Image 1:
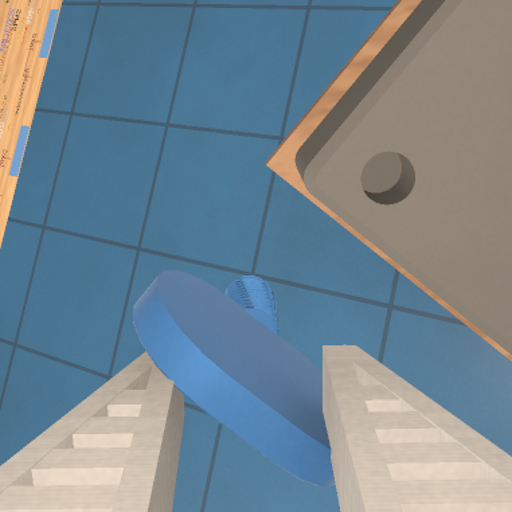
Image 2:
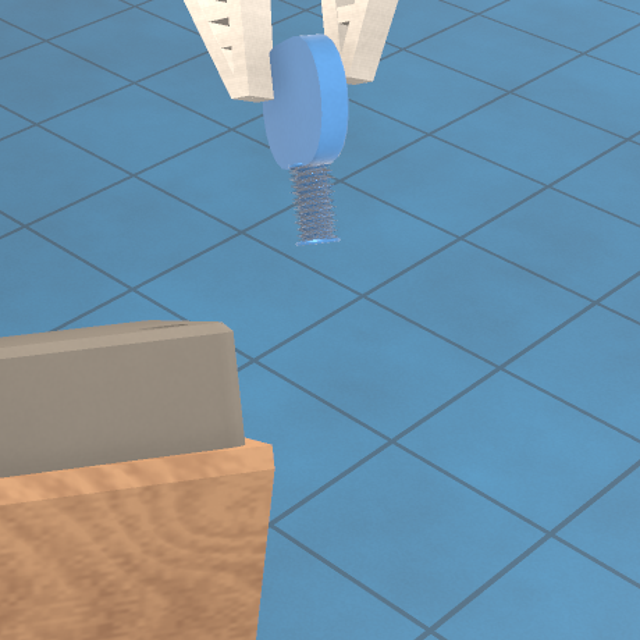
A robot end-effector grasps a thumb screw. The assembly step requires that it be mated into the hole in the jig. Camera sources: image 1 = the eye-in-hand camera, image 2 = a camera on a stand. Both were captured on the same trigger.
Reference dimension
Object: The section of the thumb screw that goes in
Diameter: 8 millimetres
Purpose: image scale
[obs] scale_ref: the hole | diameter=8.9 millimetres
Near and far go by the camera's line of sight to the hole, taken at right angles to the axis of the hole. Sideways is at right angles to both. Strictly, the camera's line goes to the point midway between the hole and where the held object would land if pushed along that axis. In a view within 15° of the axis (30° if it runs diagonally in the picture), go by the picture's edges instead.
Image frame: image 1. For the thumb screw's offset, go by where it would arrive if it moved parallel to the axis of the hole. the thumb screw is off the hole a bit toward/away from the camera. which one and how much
away, 6 mm

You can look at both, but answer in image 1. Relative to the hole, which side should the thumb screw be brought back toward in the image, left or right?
Right

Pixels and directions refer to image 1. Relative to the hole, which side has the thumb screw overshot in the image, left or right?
Left

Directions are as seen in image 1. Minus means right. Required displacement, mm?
-28 mm
